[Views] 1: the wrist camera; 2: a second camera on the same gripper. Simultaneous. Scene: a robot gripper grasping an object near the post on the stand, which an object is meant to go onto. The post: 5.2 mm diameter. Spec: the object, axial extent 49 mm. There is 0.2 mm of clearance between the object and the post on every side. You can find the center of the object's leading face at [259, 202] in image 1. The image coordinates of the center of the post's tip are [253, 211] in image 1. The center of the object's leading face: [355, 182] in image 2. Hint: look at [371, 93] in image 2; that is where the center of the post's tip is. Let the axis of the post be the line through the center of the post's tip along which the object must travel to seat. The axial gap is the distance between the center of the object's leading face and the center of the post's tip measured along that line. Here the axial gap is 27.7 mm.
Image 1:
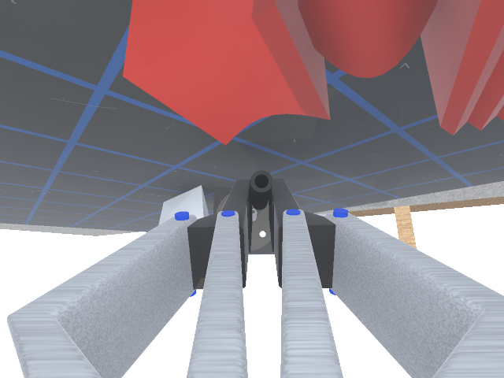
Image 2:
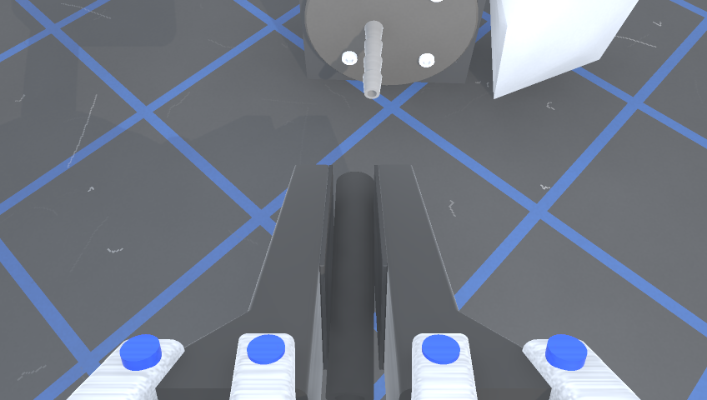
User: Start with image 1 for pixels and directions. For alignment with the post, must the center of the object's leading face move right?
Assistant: No
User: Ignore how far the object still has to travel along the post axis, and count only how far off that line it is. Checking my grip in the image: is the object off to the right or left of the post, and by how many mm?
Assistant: Right, 3.3 mm
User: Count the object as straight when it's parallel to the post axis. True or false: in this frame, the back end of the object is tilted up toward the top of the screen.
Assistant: False
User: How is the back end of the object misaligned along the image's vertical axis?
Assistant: Tilted down
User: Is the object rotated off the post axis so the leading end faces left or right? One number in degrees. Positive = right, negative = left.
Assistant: 1
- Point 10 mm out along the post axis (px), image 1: [253, 208]
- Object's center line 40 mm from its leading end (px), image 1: [261, 186]
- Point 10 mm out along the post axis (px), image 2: [371, 123]
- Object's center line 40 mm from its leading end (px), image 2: [351, 348]
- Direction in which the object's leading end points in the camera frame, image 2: [0.02, -0.83, 0.55]
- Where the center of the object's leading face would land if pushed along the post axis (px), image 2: [359, 93]
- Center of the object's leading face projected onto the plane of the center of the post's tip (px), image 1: [258, 211]
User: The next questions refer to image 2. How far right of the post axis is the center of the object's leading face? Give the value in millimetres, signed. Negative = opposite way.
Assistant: -3.3
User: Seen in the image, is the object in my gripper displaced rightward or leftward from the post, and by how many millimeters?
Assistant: Leftward, 3.3 mm
